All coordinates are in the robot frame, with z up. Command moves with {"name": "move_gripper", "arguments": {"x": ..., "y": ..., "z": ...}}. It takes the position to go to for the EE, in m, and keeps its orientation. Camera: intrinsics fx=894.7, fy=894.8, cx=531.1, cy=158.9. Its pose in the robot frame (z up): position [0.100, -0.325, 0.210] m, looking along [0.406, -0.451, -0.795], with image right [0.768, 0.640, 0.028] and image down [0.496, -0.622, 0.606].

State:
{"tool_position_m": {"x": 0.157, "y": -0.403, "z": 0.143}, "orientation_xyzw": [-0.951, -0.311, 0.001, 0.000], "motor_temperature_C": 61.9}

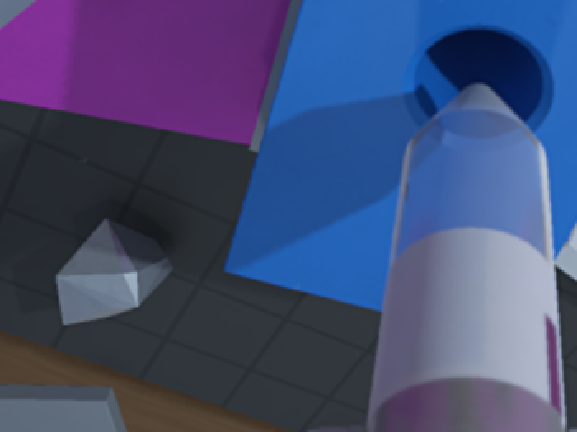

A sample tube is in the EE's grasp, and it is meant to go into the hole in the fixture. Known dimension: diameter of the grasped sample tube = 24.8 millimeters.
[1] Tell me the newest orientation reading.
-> [-0.951, -0.311, 0.001, 0.000]
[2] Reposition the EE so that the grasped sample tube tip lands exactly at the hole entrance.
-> {"name": "move_gripper", "arguments": {"x": 0.157, "y": -0.403, "z": 0.141}}
